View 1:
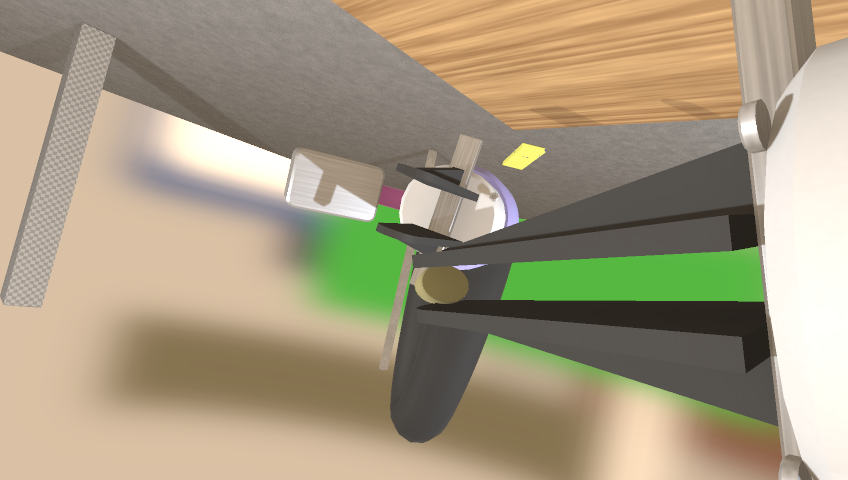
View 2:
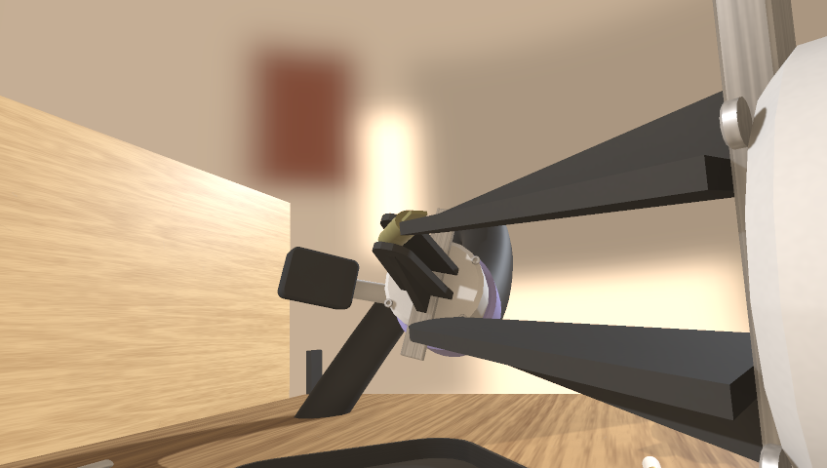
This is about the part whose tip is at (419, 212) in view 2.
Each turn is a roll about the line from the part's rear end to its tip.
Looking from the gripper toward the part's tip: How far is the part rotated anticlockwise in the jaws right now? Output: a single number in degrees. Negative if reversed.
-18

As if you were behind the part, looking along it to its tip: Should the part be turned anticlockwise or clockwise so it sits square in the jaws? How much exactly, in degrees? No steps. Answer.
18° anticlockwise

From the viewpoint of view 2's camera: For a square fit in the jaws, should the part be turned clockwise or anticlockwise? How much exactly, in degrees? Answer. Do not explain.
18° clockwise

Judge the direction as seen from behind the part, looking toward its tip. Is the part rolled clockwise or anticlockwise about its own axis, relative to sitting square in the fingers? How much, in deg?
18° clockwise
